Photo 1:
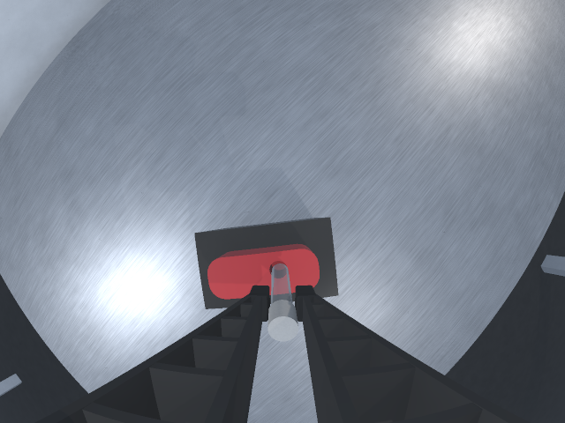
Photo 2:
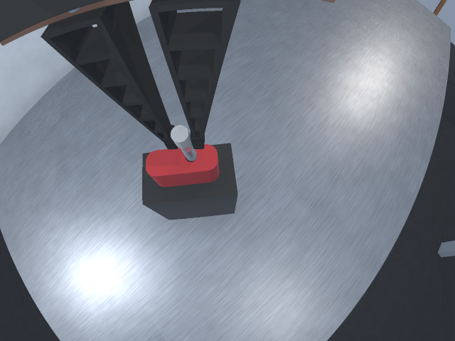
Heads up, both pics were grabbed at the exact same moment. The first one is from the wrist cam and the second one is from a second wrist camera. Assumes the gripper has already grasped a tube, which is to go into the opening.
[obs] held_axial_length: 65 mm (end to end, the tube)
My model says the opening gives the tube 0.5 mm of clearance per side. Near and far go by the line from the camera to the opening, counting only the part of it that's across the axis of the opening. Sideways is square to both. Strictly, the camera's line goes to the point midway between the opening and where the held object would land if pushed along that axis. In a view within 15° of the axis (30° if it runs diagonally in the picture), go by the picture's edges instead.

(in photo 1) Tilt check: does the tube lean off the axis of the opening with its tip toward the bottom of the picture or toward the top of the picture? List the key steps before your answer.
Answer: Tip at (280, 270)
50 mm back along its center line: (282, 310)
If it were straight, that would be at (279, 291)
The difference has a component of 20.0 px toward the bottom of the picture
At about 2.18 px/mm, that's 20.0 / 2.18 = 9.2 mm
Its rear end leans asin(9.2 / 50) = 11° that way, so its tip points toward the top of the picture
So: Up
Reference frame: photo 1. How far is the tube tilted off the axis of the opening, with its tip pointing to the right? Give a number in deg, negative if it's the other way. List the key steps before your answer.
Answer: Tip at (280, 270)
50 mm back along its center line: (282, 310)
If it were straight, that would be at (279, 291)
The difference has a component of 3.1 px to the right
At about 2.31 px/mm, that's 3.1 / 2.31 = 1.3 mm
Its rear end leans asin(1.3 / 50) = 1° that way, so its tip points to the left
So: -1
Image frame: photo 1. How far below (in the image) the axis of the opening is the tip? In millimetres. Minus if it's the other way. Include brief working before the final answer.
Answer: Tip at (280, 270), opening at (278, 269)
Gap along the axis ≈ 2.1 mm
Pushed straight in, it lands at (280, 270)
Its miss has a component of 0.4 px toward the bottom of the picture
Scale that way ≈ 1.61 px/mm
Offset = 0.4 / 1.61 = 0.2 mm
So: 0.2
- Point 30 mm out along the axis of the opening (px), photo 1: (277, 280)
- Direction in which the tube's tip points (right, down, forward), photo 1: [-0.03, -0.16, 0.99]
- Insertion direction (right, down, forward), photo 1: [0.00, 0.03, 1.00]
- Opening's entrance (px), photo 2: (191, 156)
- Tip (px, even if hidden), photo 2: (191, 156)
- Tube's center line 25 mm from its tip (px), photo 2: (188, 149)
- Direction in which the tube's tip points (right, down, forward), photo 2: [-0.03, 0.16, 0.99]
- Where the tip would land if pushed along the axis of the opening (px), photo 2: (192, 156)
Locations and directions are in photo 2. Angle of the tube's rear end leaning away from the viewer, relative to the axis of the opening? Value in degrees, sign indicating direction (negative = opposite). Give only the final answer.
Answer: -10
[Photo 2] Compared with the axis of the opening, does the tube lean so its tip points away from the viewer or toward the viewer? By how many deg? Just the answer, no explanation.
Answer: 10° away
